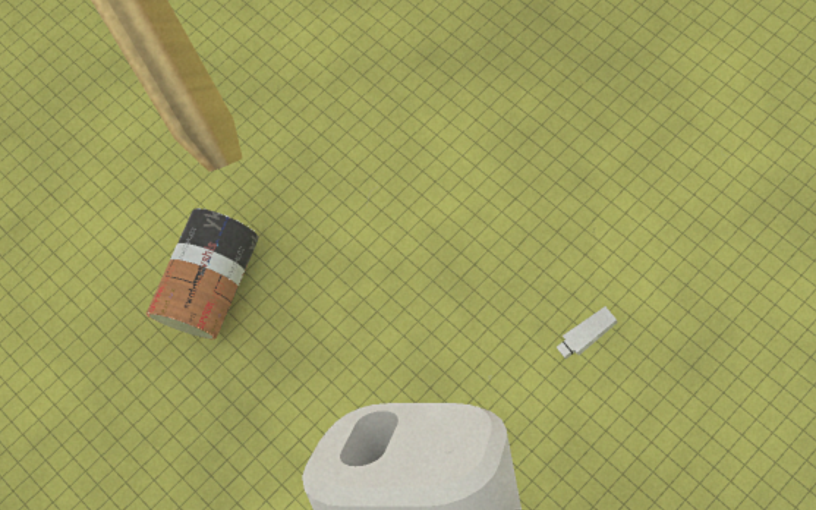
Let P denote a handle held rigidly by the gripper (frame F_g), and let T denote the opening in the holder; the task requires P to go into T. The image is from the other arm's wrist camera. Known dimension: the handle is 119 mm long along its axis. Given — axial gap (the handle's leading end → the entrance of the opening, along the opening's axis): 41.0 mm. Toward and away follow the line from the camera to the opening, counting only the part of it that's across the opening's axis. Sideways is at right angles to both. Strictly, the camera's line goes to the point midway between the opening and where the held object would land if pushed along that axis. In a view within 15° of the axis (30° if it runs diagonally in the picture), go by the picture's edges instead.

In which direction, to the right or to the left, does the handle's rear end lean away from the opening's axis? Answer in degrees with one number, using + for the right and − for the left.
-10
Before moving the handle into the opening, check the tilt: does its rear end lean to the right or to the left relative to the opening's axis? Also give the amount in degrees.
Left, 10 degrees
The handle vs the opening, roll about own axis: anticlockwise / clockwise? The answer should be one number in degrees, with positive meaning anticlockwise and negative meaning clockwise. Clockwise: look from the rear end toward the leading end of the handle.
12
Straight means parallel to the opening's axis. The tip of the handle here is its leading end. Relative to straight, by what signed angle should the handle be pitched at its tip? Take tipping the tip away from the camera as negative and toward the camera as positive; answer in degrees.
-16°
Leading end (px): [226, 165]
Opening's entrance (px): [370, 437]
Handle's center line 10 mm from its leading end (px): [171, 69]
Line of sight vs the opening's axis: 53 degrees
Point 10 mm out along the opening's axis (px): [351, 381]
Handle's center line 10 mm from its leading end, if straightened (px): [189, 68]
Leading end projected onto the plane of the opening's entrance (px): [333, 446]
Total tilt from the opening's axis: 19 degrees
